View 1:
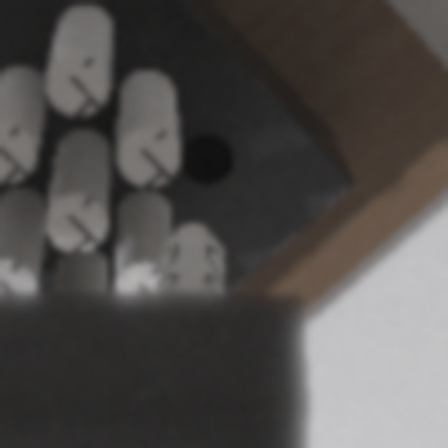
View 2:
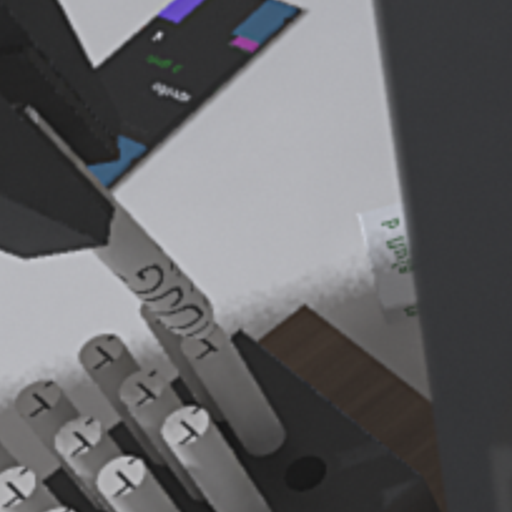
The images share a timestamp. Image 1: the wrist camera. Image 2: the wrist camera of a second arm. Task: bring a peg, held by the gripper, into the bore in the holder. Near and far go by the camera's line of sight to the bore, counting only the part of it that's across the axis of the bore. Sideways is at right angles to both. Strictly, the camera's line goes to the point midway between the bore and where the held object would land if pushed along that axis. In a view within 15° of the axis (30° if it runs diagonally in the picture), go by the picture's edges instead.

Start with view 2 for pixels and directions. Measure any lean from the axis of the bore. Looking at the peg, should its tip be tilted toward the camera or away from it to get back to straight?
toward
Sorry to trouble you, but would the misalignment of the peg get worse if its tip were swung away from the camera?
Yes
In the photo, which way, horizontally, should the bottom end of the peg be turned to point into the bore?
Left
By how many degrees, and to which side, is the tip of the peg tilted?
8° to the right
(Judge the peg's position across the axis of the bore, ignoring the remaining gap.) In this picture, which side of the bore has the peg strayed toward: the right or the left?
It has strayed toward the left.
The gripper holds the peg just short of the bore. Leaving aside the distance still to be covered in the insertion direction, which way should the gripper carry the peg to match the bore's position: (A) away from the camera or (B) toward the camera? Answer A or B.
B
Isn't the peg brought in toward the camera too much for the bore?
No
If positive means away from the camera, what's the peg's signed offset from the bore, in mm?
+4 mm
